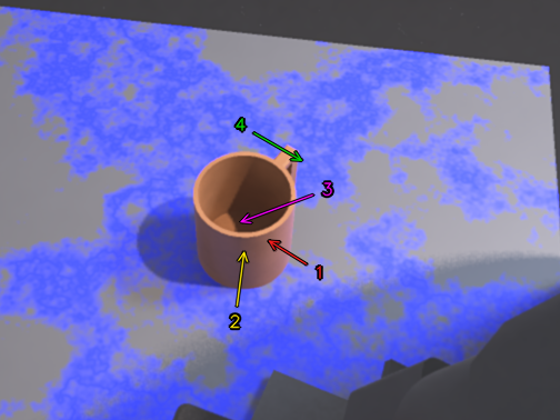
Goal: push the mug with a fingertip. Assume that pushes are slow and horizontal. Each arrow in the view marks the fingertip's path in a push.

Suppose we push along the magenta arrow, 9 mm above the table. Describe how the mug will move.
It slides, and turns counterclockwise by about 25° (seen from above).
